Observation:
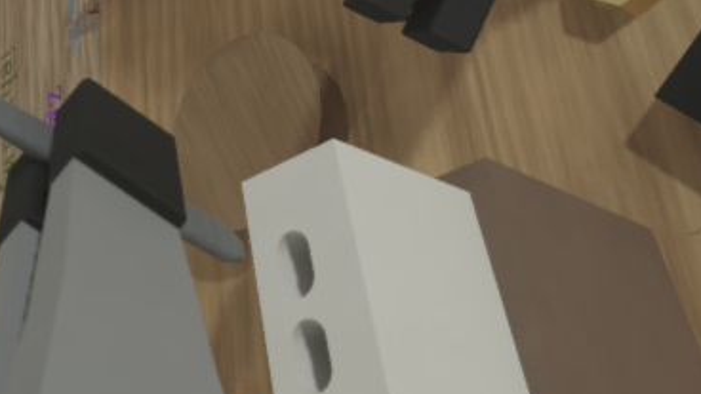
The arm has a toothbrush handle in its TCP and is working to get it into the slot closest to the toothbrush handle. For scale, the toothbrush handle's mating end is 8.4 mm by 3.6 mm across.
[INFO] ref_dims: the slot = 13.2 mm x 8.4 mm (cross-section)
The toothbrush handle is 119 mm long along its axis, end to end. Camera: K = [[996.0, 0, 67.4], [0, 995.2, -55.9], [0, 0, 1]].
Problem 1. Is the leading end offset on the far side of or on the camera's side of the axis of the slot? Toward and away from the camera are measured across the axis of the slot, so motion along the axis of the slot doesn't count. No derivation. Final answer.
Far side
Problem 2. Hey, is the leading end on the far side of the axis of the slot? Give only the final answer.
Yes
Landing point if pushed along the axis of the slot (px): x=283, y=264
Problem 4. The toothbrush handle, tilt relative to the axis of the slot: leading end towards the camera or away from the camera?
Towards
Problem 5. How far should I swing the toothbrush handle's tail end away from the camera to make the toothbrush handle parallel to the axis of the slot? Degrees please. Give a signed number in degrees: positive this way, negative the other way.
-10
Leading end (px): x=239, y=251
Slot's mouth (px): x=294, y=264
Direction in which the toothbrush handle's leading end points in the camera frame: [0.80, 0.51, 0.31]
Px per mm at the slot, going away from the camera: 4.0
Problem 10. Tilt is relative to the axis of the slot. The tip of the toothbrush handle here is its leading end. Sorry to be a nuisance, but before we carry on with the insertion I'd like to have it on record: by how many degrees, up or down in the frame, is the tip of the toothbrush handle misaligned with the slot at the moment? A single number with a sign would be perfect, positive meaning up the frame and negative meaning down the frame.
-11°
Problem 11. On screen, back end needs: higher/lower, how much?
Lower, 11°
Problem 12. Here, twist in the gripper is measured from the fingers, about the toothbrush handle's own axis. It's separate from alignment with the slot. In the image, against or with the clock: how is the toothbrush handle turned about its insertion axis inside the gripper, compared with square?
with the clock
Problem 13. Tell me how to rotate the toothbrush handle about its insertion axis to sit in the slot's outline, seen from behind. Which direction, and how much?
Clockwise, 16 degrees
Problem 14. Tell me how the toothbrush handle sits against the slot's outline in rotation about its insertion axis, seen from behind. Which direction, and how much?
Counterclockwise, 16 degrees
